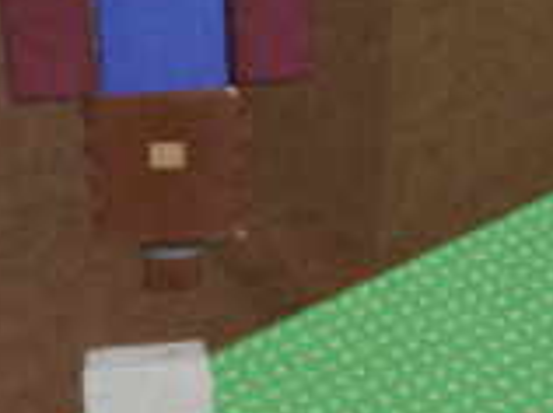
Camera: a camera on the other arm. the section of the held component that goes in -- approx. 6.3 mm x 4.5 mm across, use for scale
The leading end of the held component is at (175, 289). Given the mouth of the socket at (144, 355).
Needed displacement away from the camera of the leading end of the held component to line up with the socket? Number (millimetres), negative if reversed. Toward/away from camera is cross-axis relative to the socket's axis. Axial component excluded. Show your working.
Tip at (175, 289), socket at (144, 355)
Gap along the axis ≈ 7.2 mm
Pushed straight in, it lands at (181, 358)
Its miss has a component of 6.0 px towards the camera
Scale that way ≈ 2.05 px/mm
Offset = 6.0 / 2.05 = 2.9 mm
Answer: 2.9
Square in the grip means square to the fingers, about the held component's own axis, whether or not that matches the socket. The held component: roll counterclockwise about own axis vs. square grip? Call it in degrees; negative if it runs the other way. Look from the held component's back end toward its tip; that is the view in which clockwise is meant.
-9
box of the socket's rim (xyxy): [114, 349, 175, 361]
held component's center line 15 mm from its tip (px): (167, 136)
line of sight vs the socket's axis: 78°
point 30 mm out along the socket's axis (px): (119, 56)
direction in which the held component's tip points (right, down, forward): [0.06, 0.97, 0.24]
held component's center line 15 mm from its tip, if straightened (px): (163, 136)
